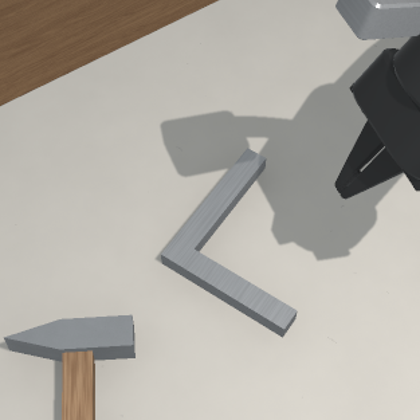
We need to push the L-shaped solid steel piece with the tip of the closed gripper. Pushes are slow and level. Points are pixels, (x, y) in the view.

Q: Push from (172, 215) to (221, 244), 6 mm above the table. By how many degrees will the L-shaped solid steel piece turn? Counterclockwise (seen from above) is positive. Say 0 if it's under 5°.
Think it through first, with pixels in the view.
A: In the view, it goes mostly right.
The center of mass is at (224, 244).
The push's line passes through the center of mass.
Pushing right, through the center of mass, slides it with almost no turn.
Answer: 0
